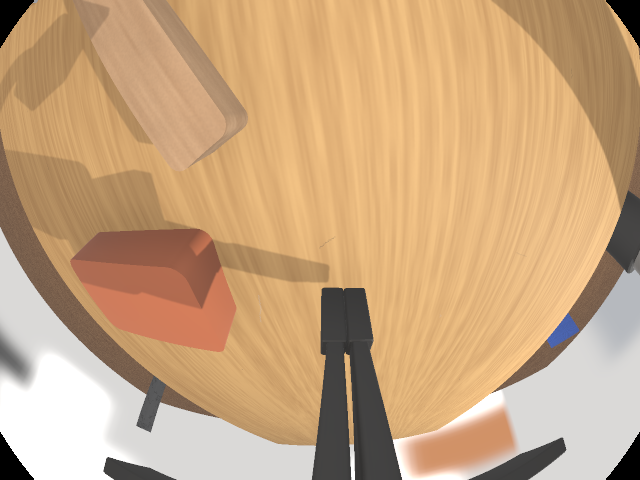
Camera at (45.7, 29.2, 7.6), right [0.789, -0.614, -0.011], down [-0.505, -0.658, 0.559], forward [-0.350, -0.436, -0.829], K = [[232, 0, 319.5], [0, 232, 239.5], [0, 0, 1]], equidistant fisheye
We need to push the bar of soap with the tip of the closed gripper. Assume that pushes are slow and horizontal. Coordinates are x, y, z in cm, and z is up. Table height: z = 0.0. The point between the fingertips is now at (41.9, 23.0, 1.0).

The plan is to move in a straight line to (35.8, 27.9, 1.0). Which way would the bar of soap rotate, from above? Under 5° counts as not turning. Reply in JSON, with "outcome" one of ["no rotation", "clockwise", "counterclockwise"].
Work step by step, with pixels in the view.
The push goes from (342, 295) to (175, 285).
In the view, it goes mostly left.
The center of mass is at (147, 290). Projected to the push's height, it's at (149, 286).
The push's line passes through the center of mass.
Pushing left, through the center of mass, slides it with almost no turn.
Answer: {"outcome": "no rotation"}

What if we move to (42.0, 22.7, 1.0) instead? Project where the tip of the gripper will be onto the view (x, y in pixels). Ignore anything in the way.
(347, 299)
